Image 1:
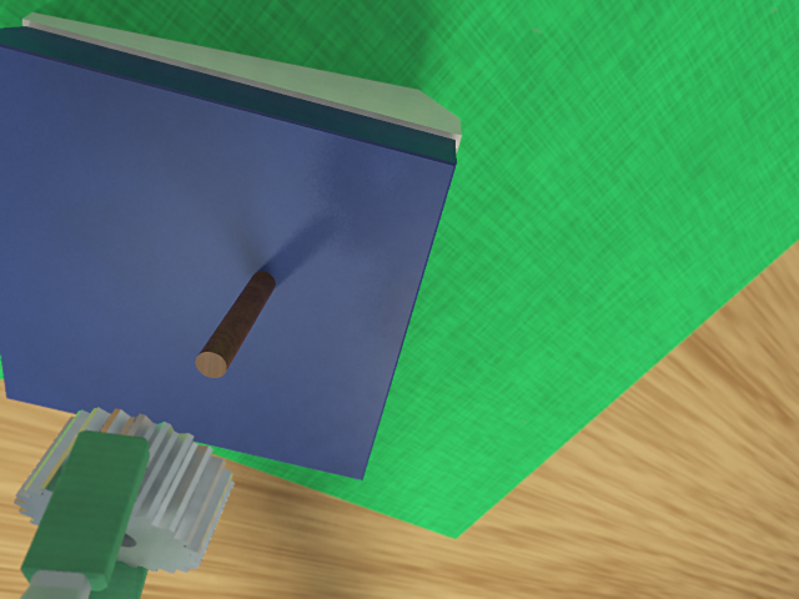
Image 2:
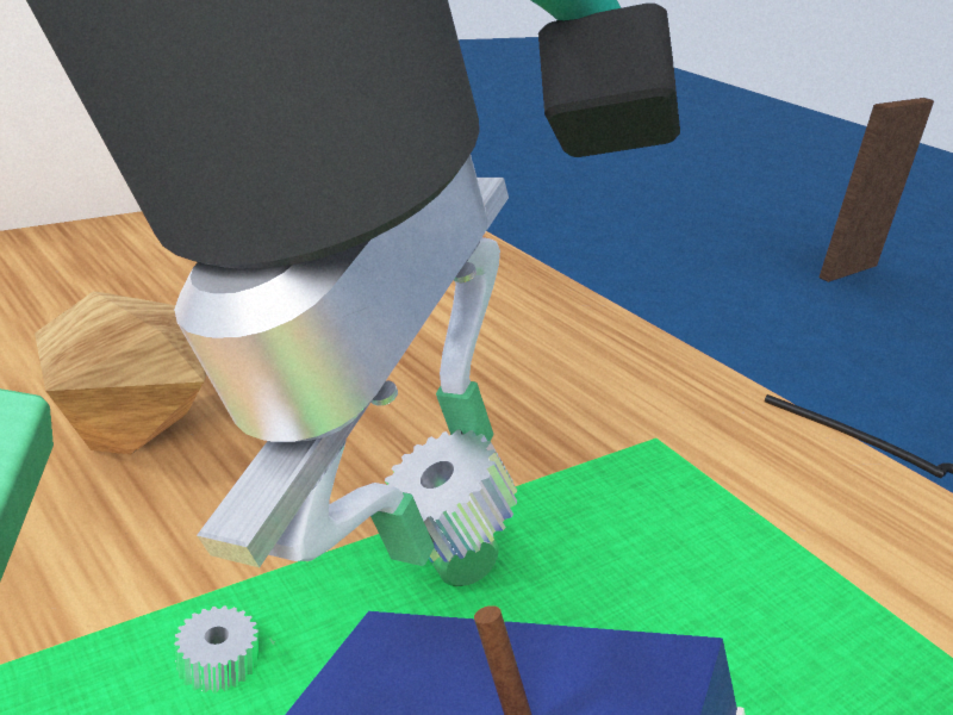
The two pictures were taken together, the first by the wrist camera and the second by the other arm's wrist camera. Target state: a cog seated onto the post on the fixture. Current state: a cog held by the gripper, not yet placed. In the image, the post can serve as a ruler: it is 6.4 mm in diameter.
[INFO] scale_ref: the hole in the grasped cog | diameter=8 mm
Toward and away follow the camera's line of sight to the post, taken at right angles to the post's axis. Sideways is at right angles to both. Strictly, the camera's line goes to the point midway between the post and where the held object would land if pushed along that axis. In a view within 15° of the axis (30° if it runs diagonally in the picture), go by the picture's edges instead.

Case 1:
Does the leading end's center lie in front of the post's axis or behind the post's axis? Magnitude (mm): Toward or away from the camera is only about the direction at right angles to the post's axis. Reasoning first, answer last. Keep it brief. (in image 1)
Image 1: leading end at (152, 457), post at (211, 365)
Image 2: leading end at (461, 512), post at (487, 614)
Let g be the gap along the axis, d the offset away from image 1's camera, and s the offset to the right in image 1
s ≈ -0.1 mm
In image 1 it looks 16.8 mm out along the axis: 0.67 g + 0.75 d = 16.8
In image 2 it looks 22.4 mm out along the axis: 0.83 g - 0.32 d - 0.46 s = 22.4
Solving: g = 26.5 mm, d = -1.2 mm
Answer: in front, 1.2 mm
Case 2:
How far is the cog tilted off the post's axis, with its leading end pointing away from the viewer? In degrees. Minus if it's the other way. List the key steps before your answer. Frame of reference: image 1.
If it were straight, the cog would be seen about 51° from end-on
It's seen about 69° from end-on
Its rear end leans 69 - 51 = 18° away from the viewer, so its leading end points toward the viewer
Answer: -18
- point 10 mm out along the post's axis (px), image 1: (191, 396)
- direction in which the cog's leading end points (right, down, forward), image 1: [0.18, -0.70, 0.69]
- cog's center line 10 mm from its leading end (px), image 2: (441, 482)
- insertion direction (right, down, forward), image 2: [0.25, 0.91, 0.33]
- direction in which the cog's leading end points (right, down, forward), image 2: [0.40, 0.74, 0.53]
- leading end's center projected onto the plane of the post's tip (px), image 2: (491, 611)
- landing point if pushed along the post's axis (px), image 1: (213, 360)
